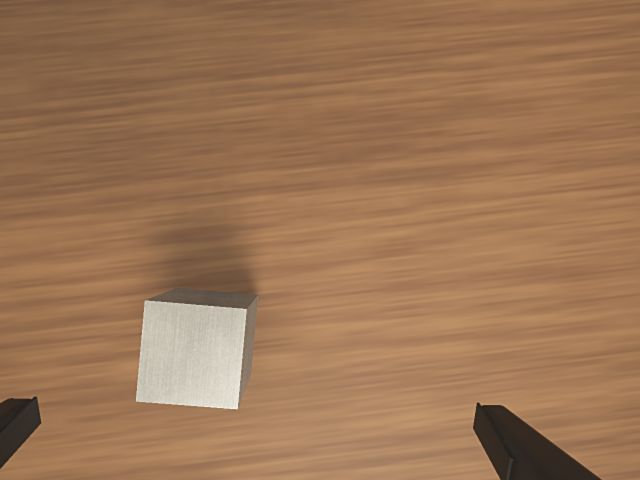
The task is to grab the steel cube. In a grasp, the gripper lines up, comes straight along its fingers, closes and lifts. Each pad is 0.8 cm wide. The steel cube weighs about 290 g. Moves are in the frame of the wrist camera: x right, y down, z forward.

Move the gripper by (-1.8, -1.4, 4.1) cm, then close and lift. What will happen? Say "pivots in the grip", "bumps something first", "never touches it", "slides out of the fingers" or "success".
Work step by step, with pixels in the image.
Open fingertips: (67, 318) and (379, 324)
Their height above the table: 2.7 cm
Way in: clear.
The fingers overlap it by 0.8 cm from their tips.
Width at the pads: 3.4 cm
Once gripped, the pads press on it about 5° from head-on.
Weight: about 290 g
Center of mass: (203, 342)
The pads can hold that.
Answer: success

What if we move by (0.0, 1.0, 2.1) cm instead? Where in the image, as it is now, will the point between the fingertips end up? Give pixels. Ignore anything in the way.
(270, 416)

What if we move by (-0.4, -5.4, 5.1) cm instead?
(270, 210)
